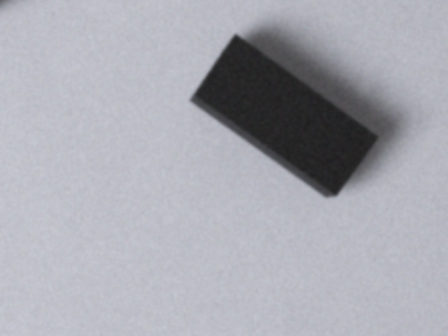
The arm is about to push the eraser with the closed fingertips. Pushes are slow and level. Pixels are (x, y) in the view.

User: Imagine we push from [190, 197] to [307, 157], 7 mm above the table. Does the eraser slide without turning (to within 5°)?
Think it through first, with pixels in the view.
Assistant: In the view, it goes mostly right.
The center of mass is at [282, 118].
The push's line passes below the center of mass.
Pushing right, below the center of mass, turns it counterclockwise.
Answer: No
